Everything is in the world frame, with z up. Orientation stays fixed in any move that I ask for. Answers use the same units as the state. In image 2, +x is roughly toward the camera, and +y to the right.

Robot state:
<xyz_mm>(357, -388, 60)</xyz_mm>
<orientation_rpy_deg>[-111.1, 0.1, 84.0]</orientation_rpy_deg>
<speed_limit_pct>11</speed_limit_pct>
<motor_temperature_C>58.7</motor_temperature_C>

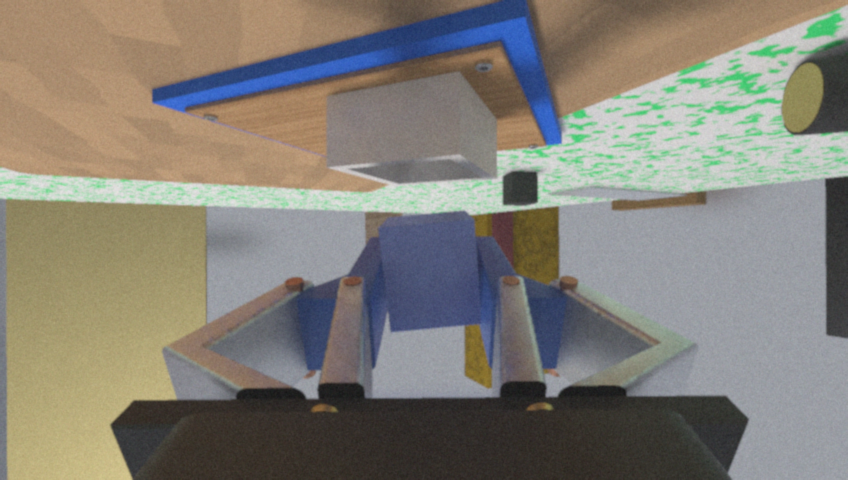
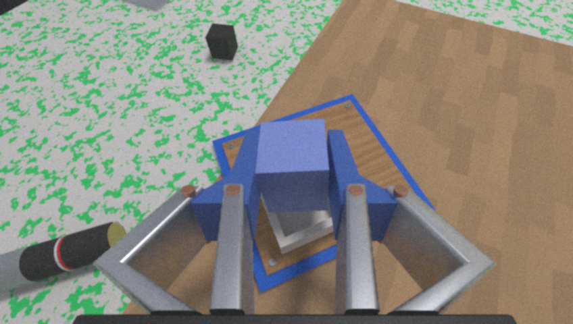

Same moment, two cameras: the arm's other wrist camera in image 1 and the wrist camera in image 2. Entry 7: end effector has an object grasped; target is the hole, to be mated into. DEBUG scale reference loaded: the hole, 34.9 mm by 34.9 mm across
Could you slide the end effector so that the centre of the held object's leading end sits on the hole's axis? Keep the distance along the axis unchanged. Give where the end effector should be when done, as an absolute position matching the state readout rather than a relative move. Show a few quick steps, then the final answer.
Now at (357, -388, 60)
Move by (0, 2, 0)
x: 357 + 0 = 357
y: -388 + 2 = -386
z: 60 + 0 = 60
So: (357, -386, 60)
